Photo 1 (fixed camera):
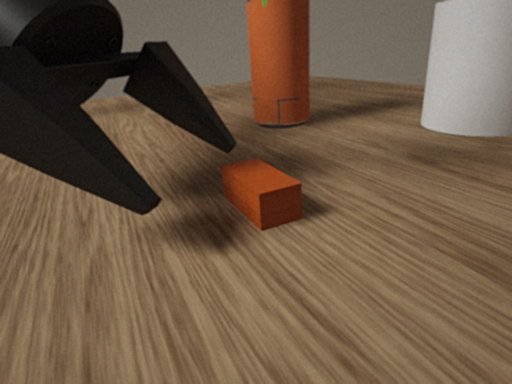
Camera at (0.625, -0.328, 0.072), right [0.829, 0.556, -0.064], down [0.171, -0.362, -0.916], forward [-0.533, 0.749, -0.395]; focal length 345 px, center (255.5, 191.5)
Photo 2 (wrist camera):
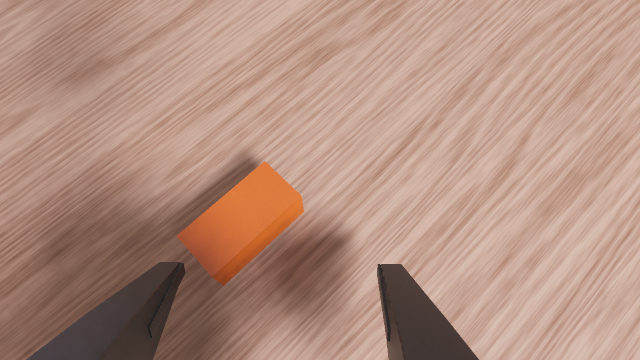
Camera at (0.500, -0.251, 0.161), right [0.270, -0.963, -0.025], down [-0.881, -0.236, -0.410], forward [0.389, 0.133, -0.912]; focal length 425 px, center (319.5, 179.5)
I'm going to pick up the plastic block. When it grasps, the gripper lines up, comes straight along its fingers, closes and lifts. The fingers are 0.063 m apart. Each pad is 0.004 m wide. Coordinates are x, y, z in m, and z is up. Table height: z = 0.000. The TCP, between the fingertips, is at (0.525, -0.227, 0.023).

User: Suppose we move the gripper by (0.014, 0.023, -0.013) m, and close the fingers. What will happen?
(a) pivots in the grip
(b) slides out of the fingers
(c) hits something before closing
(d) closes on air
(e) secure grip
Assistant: e

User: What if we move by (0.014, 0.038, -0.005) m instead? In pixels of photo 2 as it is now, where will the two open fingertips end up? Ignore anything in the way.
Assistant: (108, 206) and (281, 206)

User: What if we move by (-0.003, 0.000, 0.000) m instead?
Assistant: (181, 276) and (375, 278)

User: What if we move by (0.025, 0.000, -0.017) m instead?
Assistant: (224, 215) and (387, 216)

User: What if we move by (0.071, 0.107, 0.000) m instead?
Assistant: (20, 40) and (165, 40)

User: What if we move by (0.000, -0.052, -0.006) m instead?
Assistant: (337, 313) and (534, 316)

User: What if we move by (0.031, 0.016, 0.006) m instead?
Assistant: (171, 167) and (351, 167)
